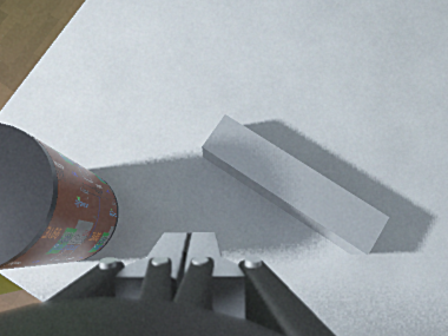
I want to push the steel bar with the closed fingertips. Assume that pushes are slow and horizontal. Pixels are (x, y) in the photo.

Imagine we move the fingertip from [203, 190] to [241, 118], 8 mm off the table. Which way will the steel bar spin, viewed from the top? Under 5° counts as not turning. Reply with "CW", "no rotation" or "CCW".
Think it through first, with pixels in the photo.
In the photo, it goes mostly up.
The center of mass is at [288, 184].
The push's line passes left of the center of mass.
Pushing up, left of the center of mass, turns it clockwise.
Answer: CW
